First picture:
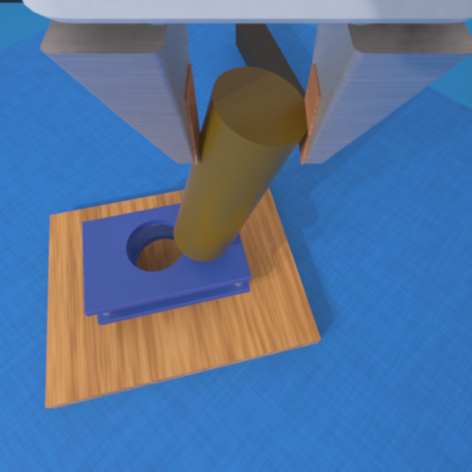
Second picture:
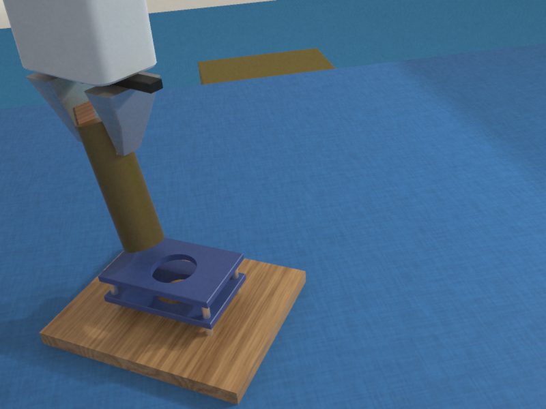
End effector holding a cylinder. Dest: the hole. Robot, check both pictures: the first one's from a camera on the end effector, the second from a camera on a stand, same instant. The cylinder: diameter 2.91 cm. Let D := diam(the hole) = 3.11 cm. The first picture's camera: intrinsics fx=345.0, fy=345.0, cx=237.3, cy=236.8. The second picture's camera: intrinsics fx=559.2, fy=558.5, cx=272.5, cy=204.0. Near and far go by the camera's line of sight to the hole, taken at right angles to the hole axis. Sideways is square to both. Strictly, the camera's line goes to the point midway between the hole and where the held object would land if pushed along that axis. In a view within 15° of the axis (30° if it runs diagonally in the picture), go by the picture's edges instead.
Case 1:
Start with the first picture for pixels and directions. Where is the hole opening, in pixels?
[155, 244]

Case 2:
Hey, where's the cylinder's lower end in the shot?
[202, 234]

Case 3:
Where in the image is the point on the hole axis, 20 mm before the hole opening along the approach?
[146, 225]

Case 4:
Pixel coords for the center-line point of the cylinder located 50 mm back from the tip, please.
[227, 179]

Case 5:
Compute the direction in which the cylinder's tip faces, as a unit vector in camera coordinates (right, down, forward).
[-0.28, 0.41, 0.87]

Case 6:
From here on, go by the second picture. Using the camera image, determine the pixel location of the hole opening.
[174, 268]

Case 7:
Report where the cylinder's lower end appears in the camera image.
[144, 242]

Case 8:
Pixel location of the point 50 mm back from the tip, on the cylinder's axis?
[119, 175]

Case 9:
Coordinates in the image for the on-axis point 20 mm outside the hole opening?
[169, 244]

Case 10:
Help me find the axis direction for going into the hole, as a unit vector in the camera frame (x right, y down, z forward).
[0.06, 0.85, 0.53]

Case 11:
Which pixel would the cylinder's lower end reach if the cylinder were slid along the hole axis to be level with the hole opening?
[147, 255]

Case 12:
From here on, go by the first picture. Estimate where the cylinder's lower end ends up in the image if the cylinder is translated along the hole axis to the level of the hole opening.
[204, 244]

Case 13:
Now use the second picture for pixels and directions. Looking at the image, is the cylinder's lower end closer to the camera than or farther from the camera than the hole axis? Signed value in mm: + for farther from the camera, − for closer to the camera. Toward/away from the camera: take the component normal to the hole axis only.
21

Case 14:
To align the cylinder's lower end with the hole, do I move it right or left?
right

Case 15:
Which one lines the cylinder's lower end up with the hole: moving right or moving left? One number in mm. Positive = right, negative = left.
16

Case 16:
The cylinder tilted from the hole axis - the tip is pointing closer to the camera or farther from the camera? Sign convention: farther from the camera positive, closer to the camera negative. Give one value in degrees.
-15

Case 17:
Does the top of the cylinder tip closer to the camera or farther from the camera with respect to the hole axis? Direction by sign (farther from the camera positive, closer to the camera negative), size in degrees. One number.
15

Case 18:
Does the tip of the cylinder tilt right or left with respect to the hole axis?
right
